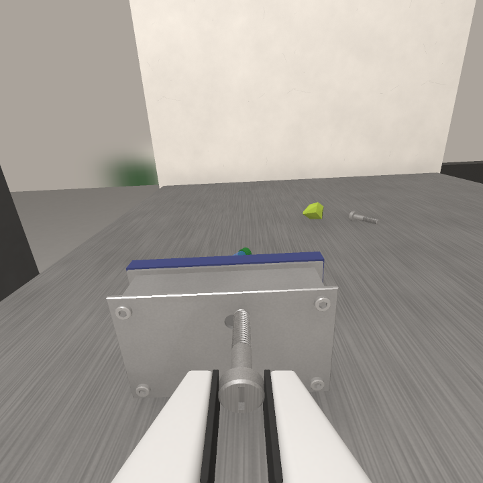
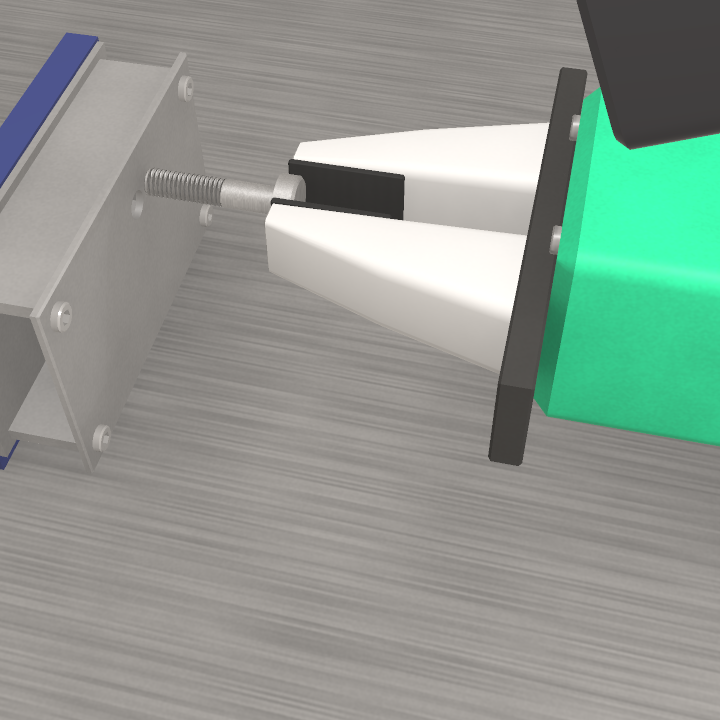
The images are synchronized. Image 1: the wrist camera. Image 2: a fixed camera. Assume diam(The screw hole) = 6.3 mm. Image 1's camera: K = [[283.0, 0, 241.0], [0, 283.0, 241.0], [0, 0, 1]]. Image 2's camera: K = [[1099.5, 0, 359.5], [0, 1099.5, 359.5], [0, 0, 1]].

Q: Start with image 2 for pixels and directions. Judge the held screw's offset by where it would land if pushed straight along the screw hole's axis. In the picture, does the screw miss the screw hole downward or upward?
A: It misses upward in the picture.

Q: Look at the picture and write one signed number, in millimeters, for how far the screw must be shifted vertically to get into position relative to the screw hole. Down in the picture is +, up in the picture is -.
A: +5.2 mm
